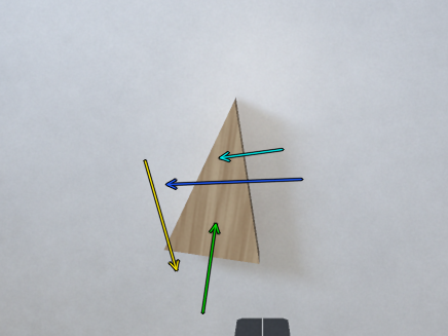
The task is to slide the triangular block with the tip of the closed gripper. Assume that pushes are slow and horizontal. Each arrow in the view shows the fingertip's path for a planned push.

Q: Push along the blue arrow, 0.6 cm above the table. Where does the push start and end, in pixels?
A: From [301, 179] to [167, 184]

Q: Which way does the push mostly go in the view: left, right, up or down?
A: left

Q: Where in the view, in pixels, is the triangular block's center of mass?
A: [220, 203]

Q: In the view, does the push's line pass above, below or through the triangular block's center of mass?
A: Above it

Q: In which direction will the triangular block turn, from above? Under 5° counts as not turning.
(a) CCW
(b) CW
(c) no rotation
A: a
